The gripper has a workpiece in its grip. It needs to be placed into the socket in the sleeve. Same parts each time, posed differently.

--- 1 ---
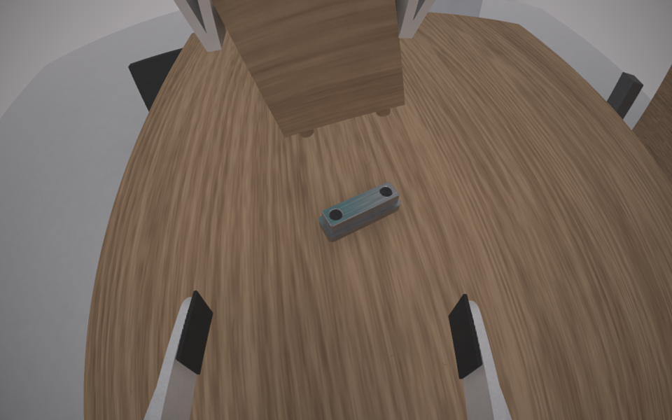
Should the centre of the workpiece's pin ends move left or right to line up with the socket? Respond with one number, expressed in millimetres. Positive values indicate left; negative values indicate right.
-9.9
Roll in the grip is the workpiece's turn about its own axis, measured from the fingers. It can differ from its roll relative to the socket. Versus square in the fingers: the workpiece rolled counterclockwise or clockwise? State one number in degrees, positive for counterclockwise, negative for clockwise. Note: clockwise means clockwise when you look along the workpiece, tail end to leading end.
1
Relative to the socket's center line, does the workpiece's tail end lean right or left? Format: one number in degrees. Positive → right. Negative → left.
-11
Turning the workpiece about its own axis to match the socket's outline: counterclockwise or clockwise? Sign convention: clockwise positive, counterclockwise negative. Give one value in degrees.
-19
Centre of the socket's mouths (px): [361, 202]
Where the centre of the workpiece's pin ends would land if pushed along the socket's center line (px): [343, 201]

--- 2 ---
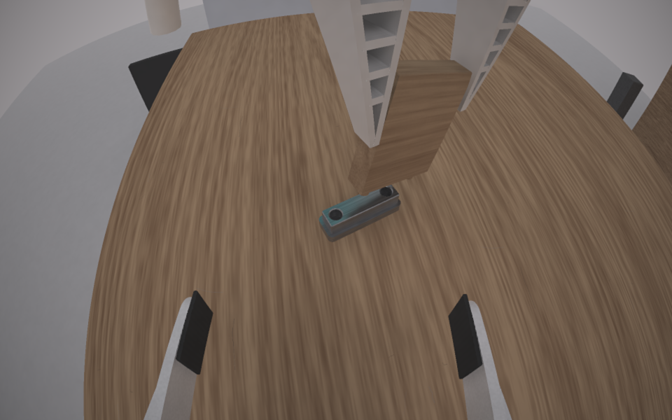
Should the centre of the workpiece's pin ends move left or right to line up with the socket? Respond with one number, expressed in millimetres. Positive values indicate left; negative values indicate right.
12.1
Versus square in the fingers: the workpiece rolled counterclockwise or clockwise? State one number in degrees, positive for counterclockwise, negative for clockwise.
0
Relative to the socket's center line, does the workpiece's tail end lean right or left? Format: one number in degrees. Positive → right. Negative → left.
9
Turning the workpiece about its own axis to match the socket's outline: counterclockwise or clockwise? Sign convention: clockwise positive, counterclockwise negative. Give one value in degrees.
2
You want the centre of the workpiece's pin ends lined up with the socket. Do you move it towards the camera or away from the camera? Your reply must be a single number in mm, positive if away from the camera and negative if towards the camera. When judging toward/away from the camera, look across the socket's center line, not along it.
-11.7
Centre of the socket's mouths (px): [361, 202]
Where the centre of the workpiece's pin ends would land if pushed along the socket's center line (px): [385, 189]
